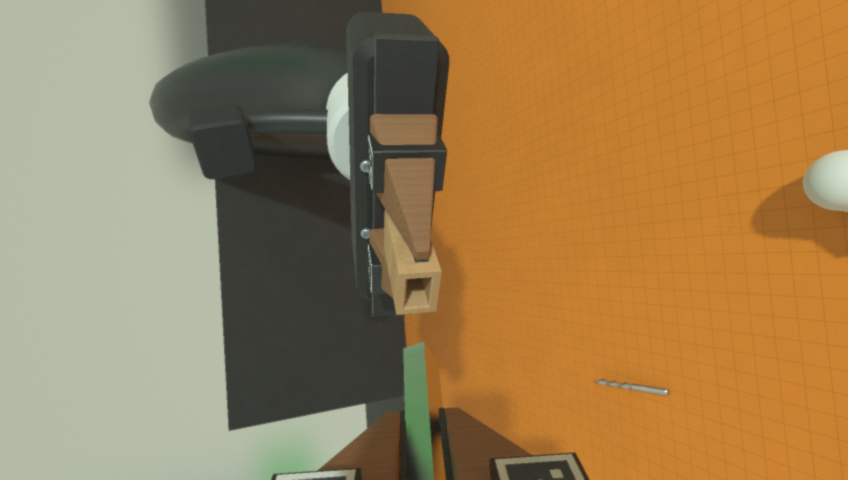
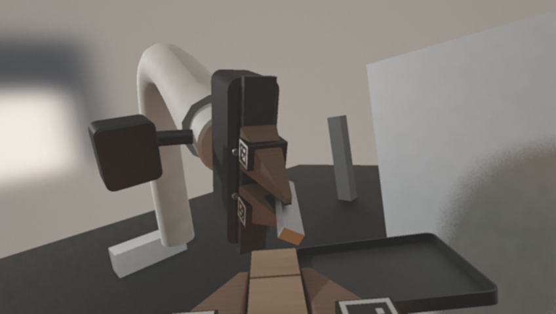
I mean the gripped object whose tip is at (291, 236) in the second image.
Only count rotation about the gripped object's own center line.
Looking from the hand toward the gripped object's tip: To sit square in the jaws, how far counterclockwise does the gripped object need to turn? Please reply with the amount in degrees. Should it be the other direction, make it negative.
-22.1

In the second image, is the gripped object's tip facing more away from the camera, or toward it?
toward

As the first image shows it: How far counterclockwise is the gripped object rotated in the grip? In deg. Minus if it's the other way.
22.1

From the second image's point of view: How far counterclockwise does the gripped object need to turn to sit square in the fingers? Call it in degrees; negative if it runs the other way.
22.1

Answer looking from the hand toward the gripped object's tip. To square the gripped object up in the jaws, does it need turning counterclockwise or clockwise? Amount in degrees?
22.1° clockwise
